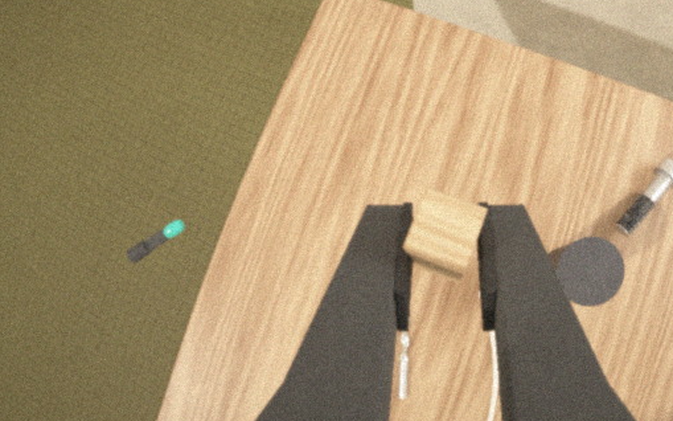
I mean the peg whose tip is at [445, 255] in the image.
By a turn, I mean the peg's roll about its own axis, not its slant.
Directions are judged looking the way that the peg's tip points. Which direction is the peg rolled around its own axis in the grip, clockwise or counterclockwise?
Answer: clockwise
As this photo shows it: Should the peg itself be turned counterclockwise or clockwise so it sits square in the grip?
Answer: counterclockwise
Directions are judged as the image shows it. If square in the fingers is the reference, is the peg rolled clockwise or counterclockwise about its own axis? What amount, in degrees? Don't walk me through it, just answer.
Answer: clockwise, 20.2°
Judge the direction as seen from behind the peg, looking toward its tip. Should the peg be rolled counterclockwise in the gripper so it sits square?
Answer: yes
